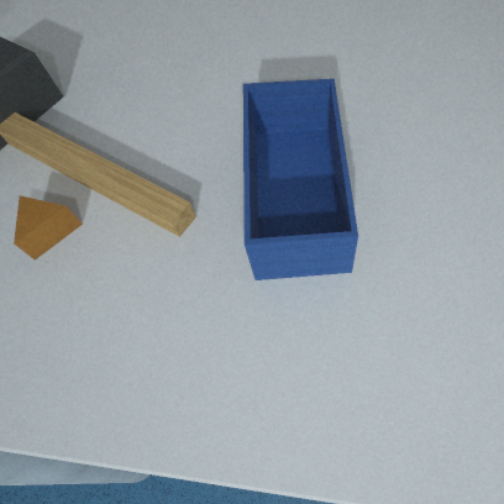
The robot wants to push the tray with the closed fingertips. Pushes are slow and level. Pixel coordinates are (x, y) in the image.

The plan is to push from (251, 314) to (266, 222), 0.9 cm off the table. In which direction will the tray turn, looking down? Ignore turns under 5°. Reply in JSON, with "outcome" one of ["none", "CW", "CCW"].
{"outcome": "CW"}

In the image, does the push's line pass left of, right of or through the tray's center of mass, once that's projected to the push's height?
Left of it

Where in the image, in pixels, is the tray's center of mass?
(296, 180)

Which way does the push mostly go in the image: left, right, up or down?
up
